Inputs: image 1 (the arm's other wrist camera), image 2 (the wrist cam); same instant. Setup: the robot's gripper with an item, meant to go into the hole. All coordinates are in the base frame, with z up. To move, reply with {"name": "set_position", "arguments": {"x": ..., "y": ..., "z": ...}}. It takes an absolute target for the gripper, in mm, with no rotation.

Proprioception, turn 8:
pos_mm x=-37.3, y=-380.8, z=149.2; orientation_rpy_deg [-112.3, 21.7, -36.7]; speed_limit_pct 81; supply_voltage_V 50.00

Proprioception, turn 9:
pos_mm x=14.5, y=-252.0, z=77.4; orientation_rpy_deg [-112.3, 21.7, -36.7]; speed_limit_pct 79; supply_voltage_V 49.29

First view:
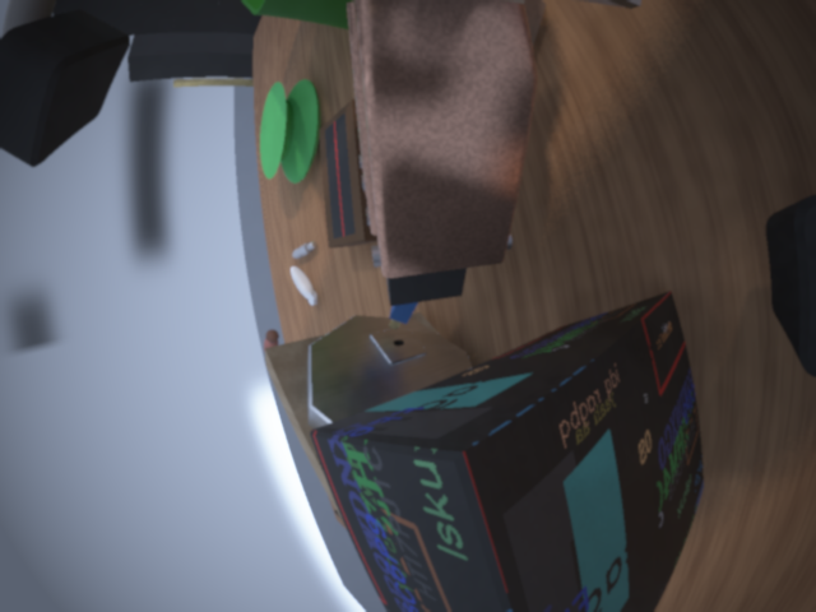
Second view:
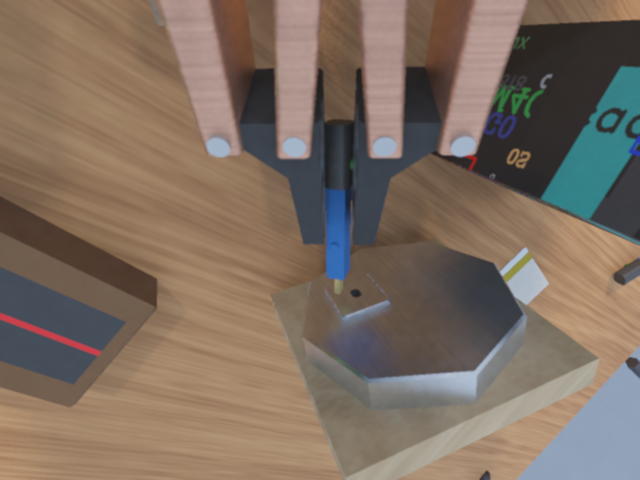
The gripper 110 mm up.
{"name": "set_position", "arguments": {"x": 14.5, "y": -252.0, "z": 187.4}}
